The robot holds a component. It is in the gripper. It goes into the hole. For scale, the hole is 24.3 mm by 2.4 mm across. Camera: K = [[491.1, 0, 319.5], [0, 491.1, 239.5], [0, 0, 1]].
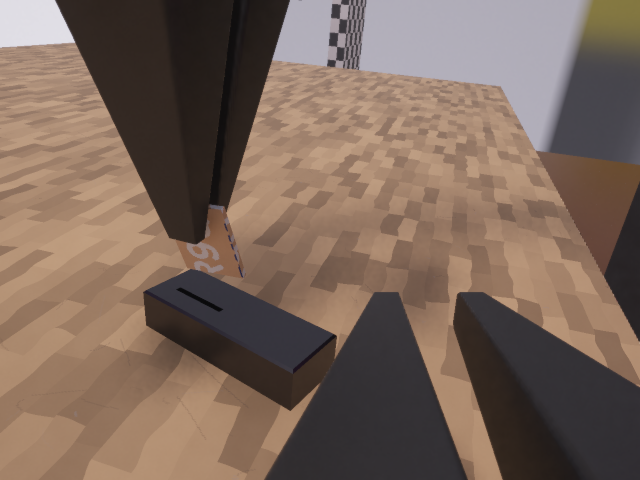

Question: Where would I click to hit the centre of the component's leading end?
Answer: (216, 271)
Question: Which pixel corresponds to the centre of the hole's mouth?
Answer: (199, 299)
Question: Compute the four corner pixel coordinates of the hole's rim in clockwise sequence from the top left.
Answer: (175, 289), (180, 287), (223, 309), (219, 312)
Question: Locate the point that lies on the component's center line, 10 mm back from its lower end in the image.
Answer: (209, 252)
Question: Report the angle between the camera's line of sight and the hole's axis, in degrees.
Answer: 57°
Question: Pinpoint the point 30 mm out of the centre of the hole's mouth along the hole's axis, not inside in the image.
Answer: (197, 230)
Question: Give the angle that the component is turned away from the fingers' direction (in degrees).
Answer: 20°
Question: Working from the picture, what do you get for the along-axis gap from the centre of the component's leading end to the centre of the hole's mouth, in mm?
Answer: 16.9 mm
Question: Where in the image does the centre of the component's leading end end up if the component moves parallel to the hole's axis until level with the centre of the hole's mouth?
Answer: (216, 309)
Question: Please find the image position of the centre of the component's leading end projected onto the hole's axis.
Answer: (197, 261)
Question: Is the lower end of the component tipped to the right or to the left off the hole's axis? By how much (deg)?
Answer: Right, 15°
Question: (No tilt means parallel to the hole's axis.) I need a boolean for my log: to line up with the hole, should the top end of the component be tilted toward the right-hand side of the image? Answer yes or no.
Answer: yes
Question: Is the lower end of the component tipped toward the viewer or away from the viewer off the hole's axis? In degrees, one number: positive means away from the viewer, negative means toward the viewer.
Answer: +14
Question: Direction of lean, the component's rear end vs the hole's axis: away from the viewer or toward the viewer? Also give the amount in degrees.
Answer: Toward, 14°
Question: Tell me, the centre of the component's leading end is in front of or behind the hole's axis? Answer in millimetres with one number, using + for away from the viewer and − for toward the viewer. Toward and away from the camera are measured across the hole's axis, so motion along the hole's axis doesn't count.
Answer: -8.2
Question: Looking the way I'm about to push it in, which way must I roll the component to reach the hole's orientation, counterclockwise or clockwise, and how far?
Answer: Clockwise, 14°.
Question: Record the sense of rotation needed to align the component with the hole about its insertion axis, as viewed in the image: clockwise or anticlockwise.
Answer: clockwise
